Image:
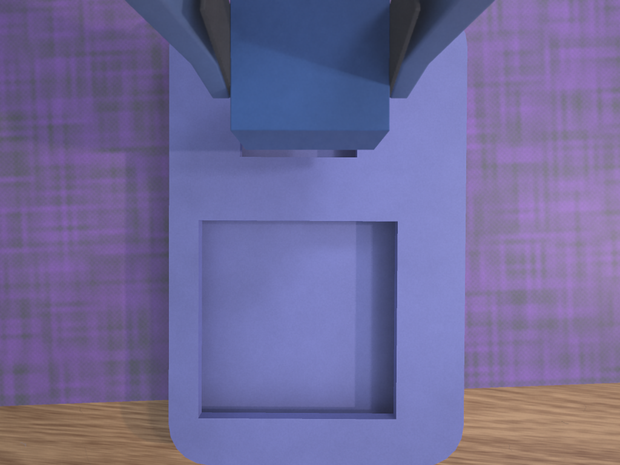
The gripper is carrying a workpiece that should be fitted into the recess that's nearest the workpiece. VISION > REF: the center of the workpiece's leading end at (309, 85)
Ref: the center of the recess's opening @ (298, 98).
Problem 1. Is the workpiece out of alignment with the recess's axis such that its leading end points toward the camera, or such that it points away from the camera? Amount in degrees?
0.0 degrees

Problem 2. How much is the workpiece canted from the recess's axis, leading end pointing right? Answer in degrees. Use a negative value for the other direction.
0.0

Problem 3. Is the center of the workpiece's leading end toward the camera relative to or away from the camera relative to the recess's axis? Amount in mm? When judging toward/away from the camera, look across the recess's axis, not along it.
4.5 mm toward

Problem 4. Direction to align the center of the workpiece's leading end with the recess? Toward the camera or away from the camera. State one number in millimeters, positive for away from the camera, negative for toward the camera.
4.5
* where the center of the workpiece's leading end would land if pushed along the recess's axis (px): (309, 108)

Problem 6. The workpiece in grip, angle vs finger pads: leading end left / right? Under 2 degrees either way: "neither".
neither
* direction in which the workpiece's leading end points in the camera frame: [0.00, -0.01, 1.00]
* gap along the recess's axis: 26.7 mm
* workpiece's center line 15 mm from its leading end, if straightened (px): (309, 68)
